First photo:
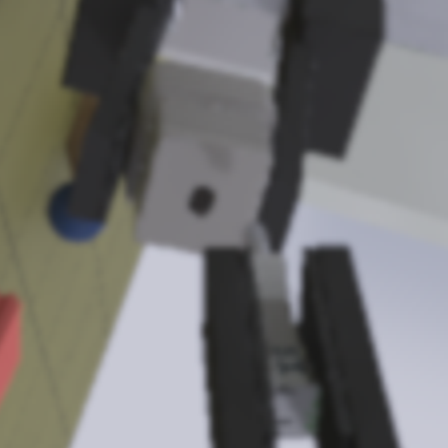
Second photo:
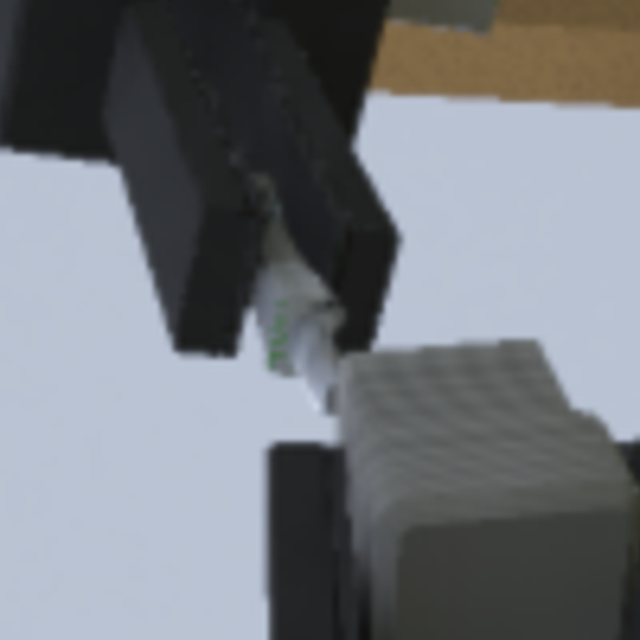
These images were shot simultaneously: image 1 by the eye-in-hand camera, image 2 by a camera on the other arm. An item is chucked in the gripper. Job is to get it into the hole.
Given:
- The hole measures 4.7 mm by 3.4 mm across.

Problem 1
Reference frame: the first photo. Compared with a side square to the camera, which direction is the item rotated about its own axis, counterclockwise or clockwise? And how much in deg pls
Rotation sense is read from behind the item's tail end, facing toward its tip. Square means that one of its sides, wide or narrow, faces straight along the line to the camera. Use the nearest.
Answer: Hard to tell from this view: somewhere between 27 degrees clockwise and 7 degrees counterclockwise. A closer look or another angle would help.
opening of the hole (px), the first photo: [201, 201]

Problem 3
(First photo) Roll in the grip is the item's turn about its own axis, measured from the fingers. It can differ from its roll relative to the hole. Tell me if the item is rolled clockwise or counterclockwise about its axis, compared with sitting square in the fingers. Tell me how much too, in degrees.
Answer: Unclear from this view: probably between 26 degrees clockwise and 5 degrees counterclockwise. A closer look or another angle would help.
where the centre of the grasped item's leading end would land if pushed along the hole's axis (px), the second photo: [351, 442]
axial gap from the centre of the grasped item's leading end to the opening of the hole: 6.5 mm

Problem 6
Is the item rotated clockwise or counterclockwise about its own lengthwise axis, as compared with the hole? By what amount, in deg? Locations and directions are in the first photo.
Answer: Hard to tell from this view: probably between 12 degrees clockwise and 19 degrees counterclockwise. A closer look or another angle would help.
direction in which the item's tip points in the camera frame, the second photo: [0.20, 0.49, -0.85]

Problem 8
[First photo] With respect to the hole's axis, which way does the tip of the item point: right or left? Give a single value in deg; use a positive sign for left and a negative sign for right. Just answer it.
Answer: 3

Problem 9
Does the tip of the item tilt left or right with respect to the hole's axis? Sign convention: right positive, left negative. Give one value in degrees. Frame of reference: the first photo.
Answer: -3
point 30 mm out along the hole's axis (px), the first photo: [209, 320]

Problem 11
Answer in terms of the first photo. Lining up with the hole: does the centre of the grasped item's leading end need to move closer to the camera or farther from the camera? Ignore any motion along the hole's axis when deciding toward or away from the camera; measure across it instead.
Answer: closer

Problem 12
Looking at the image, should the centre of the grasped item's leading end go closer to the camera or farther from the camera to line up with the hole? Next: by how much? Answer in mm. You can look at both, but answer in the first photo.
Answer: closer, 2.0 mm
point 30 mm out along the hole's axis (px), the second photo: [363, 262]

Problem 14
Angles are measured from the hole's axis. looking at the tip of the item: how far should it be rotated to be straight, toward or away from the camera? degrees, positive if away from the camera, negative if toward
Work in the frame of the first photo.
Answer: +3°

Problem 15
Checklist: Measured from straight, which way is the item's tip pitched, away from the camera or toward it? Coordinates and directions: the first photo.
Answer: The tip is pitched 3° toward the camera.
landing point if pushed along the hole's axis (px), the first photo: [248, 208]
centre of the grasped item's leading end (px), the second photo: [337, 399]
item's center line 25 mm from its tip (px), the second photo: [269, 268]

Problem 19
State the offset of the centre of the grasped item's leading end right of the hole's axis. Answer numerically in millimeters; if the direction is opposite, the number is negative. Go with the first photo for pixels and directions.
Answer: 6.4

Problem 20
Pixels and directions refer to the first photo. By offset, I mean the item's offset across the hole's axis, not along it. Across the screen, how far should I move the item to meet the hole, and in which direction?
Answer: 6.4 mm to the left
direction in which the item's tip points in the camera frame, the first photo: [-0.03, -0.57, 0.82]
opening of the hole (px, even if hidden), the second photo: [435, 438]
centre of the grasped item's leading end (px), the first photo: [251, 232]
